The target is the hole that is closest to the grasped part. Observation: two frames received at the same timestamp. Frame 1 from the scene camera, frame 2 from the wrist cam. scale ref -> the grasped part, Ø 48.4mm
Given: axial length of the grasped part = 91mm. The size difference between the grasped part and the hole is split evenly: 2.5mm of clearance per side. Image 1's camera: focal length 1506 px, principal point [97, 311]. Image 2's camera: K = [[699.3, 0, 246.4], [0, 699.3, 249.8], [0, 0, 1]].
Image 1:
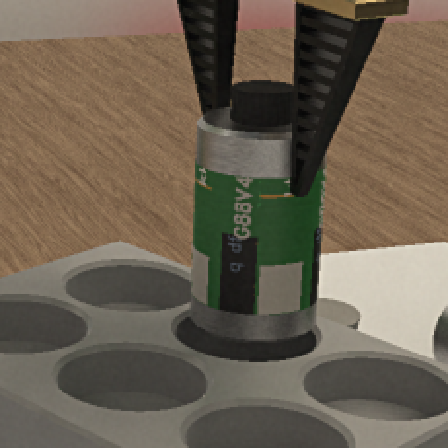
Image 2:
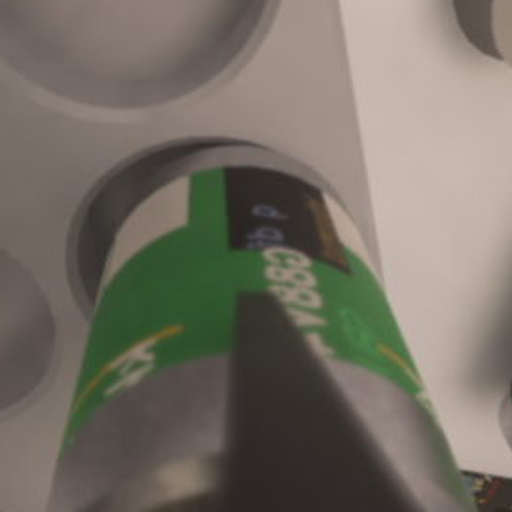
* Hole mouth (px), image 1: [246, 330]
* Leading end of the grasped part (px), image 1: [252, 322]
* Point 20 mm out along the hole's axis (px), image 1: [250, 281]
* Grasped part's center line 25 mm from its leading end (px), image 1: [255, 260]
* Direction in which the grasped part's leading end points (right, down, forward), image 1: [-0.01, 0.94, 0.35]
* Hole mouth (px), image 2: [209, 269]
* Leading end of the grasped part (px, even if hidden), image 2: [235, 257]
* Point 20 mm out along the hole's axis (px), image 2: [209, 329]
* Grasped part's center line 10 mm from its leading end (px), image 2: [237, 283]
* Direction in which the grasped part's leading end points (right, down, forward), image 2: [-0.05, -0.47, 0.88]
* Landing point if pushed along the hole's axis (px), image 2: [235, 254]
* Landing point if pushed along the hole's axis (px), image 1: [252, 324]
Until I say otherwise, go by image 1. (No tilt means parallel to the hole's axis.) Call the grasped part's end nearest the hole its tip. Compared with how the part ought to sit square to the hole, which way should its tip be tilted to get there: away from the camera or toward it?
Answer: Away from the camera
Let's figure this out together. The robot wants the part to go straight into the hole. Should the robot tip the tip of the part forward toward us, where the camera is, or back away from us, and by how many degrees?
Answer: Back away from us, 2 degrees.
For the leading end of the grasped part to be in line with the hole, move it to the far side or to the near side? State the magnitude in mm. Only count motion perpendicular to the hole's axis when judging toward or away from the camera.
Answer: 6.0 mm to the near side
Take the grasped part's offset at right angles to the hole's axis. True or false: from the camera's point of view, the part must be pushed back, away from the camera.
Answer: False
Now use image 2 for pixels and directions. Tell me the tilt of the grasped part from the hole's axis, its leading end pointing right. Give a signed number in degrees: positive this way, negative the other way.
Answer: 0
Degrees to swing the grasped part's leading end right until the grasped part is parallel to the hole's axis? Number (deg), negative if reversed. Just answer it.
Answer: 0
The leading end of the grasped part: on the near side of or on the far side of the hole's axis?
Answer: Near side
